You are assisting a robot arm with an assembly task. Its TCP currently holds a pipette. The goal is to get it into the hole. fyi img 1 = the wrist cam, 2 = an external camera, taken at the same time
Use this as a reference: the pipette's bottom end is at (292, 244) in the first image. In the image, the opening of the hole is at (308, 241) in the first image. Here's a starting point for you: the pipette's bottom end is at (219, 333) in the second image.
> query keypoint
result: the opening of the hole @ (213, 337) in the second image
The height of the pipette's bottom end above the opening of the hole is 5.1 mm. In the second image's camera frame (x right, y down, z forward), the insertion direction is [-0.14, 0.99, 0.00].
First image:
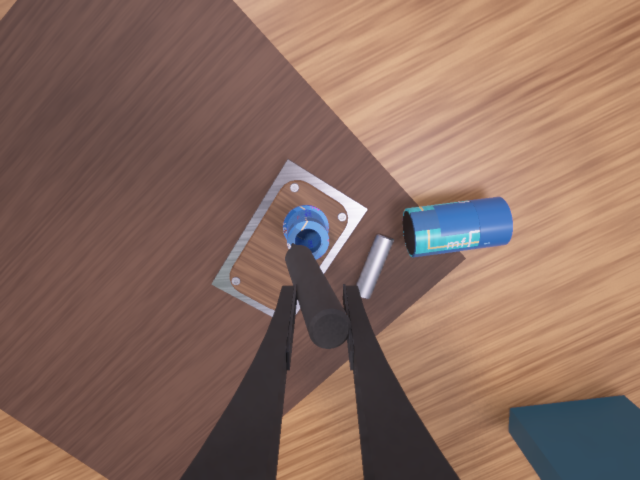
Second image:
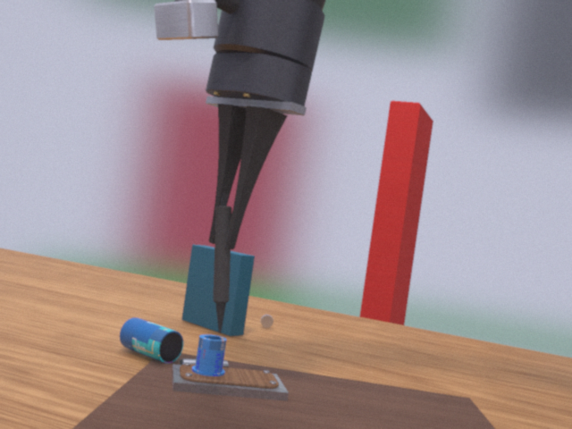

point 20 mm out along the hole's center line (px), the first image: (310, 255)
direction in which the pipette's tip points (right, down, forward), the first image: [-0.17, -0.24, 0.96]
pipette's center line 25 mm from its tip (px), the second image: (221, 297)
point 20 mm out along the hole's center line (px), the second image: (216, 310)
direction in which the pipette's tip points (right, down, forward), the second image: [-0.03, 1.00, -0.03]
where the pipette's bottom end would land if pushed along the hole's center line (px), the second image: (218, 340)
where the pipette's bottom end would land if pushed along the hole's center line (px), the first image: (292, 241)
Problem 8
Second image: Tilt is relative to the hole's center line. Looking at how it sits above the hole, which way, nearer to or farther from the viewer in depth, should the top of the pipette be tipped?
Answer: Toward the viewer
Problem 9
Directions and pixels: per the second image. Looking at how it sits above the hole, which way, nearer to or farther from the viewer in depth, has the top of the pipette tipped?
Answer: Away from the viewer
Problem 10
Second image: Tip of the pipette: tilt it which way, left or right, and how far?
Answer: 6° to the left
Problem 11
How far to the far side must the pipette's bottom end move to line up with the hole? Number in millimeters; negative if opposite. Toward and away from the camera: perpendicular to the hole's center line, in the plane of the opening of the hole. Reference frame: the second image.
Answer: +6
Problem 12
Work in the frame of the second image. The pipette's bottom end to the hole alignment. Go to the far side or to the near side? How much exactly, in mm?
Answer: 6 mm to the far side
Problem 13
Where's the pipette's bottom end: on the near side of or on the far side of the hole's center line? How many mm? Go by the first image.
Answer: 1 mm to the near side
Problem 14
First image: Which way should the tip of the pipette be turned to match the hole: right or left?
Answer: Right
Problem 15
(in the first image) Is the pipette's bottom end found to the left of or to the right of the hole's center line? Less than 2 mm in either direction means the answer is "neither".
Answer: left
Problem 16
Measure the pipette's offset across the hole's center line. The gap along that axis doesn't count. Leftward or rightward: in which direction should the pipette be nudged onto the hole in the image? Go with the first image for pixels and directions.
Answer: Rightward
